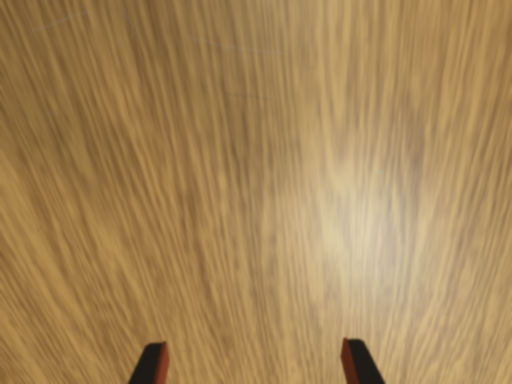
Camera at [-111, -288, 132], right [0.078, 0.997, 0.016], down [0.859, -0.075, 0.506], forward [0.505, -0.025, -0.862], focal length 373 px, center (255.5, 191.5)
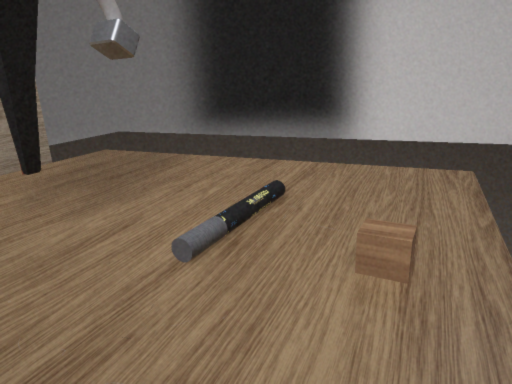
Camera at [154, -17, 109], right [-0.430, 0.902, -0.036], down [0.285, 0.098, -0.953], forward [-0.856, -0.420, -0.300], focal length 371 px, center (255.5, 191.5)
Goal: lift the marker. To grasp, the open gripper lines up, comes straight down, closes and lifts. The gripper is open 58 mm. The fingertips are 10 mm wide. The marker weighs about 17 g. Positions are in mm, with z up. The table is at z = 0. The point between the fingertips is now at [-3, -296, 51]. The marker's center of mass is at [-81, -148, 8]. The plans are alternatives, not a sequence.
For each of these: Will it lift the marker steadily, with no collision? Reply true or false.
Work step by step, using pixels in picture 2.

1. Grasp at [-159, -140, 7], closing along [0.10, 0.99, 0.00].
Open fingertips: [259, 183] and [314, 191]
Their height above the table: 7 mm
Way in: clear.
Between the pads: nothing. They close 3 mm to the side of it.
Answer: false

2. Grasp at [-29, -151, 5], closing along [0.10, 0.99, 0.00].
Open fingertips: [166, 235] and [234, 252]
Their height above the table: 5 mm
Way in: clear.
The fingers overlap it by 12 mm from their tips.
Width at the pads: 16 mm
Once gripped, the pads press on it head-on.
Weight: about 17 g
Center of mass: [239, 213], 51 mm horizontally from the middle of where it's gripped
The pads can hold that.
Answer: true

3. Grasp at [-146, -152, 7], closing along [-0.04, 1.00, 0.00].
Open fingertips: [240, 187] and [298, 193]
Their height above the table: 7 mm
Way in: clear.
The fingers overlap it by 9 mm from their tips.
Width at the pads: 15 mm
Once gripped, the pads press on it head-on.
Weight: about 17 g
Center of mass: [239, 213], 66 mm horizontally from the middle of where it's gripped
The pads can hold that.
Answer: true
